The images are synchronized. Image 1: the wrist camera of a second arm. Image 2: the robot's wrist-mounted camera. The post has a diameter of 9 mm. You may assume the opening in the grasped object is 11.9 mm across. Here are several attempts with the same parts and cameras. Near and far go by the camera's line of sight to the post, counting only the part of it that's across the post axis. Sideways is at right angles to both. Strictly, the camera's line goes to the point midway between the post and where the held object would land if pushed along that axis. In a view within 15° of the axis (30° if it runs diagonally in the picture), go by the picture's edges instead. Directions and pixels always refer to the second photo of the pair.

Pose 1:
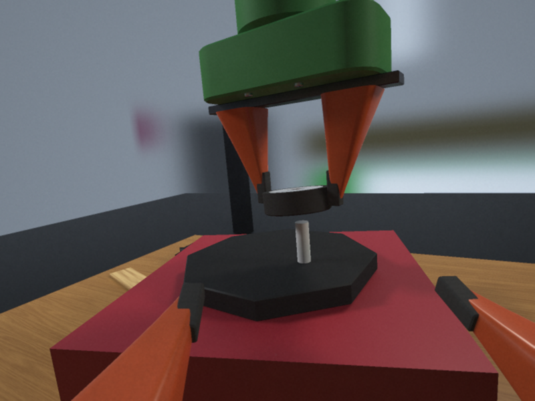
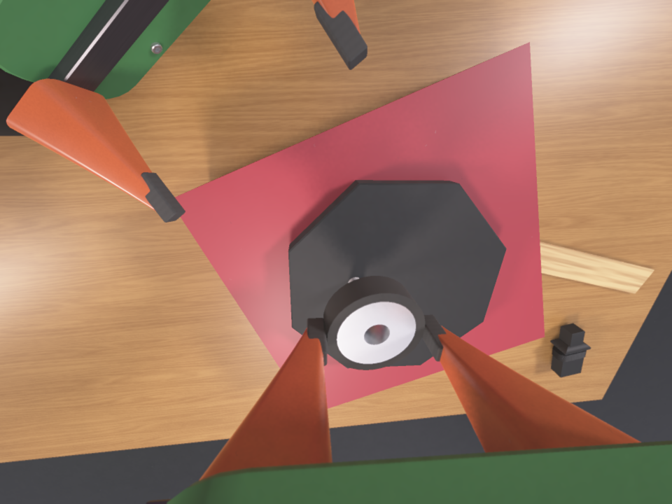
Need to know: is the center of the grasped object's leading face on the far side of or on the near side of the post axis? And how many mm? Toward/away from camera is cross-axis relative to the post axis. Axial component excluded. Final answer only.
near side, 4.6 mm
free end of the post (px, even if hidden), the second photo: (364, 310)

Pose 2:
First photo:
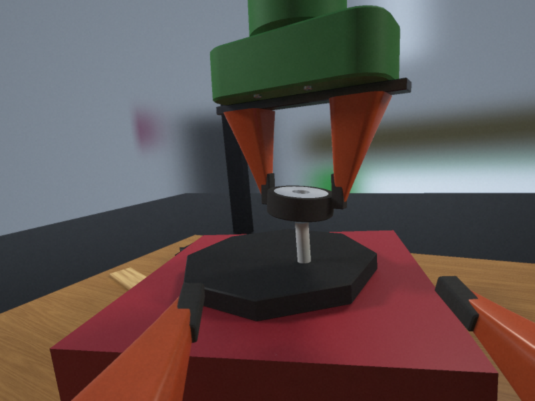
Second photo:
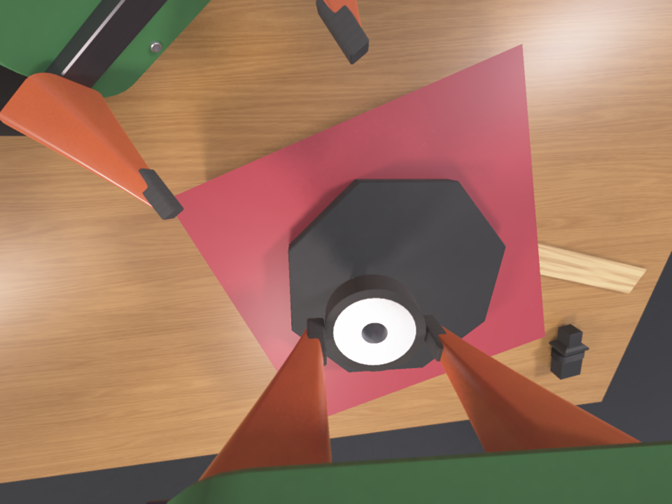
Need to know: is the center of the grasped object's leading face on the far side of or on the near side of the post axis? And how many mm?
near side, 1.7 mm
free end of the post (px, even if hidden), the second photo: (366, 309)
